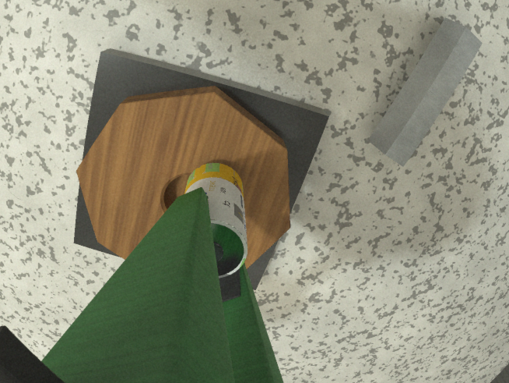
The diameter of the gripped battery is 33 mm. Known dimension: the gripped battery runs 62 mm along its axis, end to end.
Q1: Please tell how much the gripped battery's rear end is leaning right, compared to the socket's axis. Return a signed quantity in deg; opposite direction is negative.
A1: 0
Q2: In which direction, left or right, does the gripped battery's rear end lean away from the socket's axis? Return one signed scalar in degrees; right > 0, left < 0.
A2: 0
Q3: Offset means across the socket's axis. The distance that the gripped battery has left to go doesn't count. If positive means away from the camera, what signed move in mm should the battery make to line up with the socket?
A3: +15.0 mm
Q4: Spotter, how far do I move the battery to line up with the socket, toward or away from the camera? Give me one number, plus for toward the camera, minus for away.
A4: -15.0 mm
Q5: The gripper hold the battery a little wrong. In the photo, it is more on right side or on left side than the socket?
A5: Right side
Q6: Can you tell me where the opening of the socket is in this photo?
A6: x=191, y=201
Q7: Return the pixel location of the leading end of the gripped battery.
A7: x=214, y=188
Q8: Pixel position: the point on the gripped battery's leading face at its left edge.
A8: x=186, y=184
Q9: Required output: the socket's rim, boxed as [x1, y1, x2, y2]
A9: [163, 175, 220, 225]
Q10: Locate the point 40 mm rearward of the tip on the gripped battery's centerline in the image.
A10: x=212, y=225
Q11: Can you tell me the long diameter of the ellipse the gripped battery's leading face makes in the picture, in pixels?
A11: 56 px
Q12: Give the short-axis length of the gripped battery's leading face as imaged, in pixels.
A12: 50 px
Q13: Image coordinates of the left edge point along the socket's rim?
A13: x=163, y=197
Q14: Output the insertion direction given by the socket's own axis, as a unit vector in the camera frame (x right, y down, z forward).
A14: [0.01, -0.37, 0.93]
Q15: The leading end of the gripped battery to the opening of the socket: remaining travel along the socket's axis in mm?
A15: 7.1 mm
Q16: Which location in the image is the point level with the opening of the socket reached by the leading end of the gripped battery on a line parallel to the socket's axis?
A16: x=215, y=183
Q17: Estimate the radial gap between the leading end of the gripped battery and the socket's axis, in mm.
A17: 19.6 mm
